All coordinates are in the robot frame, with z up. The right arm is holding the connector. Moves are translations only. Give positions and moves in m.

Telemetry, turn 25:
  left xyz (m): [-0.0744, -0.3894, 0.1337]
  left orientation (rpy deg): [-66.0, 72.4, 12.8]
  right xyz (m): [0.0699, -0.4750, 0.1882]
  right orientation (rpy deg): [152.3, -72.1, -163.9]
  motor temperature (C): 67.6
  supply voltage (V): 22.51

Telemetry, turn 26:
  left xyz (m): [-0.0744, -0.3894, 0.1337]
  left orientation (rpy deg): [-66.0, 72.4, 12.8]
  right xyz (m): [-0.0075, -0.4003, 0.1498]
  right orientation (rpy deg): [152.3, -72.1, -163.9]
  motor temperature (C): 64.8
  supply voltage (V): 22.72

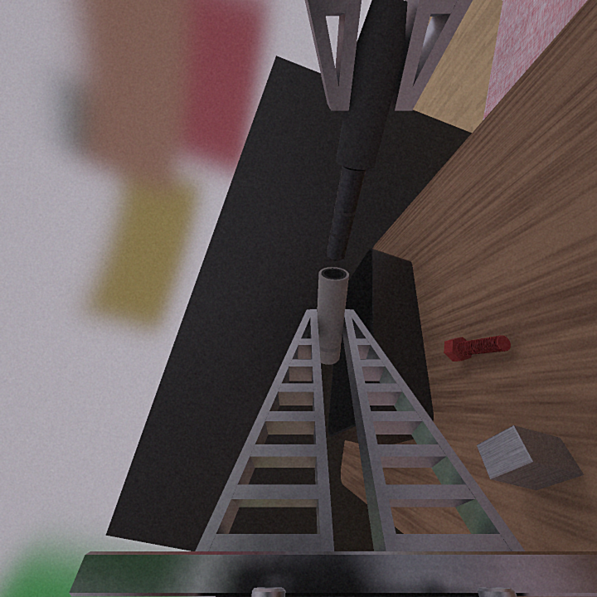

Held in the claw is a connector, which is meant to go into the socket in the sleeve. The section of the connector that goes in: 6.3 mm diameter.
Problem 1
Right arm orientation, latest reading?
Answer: [152.3, -72.1, -163.9]
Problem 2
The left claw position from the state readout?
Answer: [-0.0744, -0.3894, 0.1337]
